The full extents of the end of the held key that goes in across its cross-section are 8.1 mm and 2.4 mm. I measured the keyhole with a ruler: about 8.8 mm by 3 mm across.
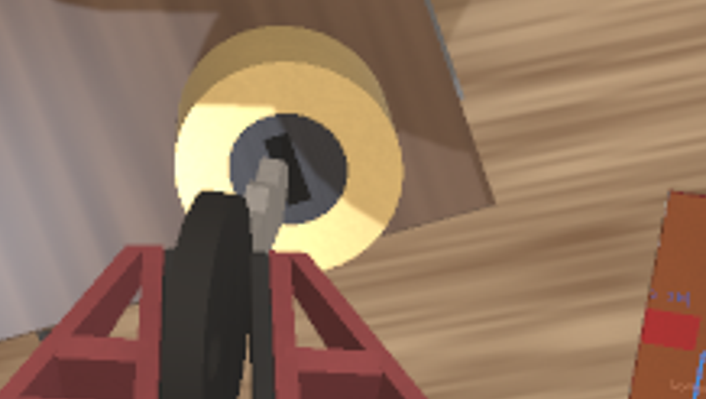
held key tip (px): (277, 175)
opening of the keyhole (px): (287, 169)
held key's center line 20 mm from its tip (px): (240, 252)
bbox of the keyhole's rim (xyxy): [263, 132, 312, 206]
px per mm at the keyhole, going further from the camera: 7.9
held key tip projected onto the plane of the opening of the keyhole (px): (273, 141)
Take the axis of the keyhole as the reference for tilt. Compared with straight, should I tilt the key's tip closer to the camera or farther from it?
Closer to the camera.
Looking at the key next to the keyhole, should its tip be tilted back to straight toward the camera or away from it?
Its tip should be tilted back toward the camera.
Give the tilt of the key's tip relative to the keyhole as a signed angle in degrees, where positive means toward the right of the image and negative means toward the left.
+12°
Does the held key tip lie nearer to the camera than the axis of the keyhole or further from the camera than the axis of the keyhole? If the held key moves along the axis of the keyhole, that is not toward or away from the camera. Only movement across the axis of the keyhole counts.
nearer
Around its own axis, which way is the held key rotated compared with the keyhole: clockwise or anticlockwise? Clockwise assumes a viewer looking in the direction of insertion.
clockwise
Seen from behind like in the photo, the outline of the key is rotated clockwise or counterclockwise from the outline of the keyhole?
clockwise
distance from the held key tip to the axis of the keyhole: 3.8 mm
